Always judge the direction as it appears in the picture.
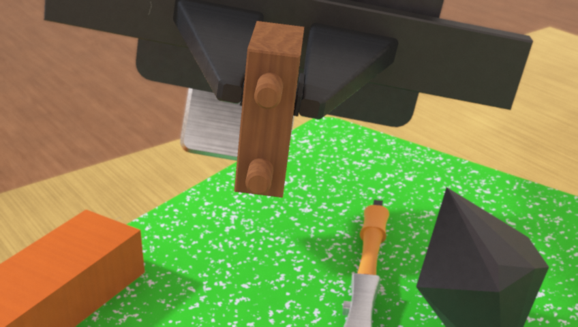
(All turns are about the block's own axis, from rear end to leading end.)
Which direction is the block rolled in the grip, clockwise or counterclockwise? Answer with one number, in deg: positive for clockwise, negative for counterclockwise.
-4
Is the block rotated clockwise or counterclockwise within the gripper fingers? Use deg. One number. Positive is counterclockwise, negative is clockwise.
4
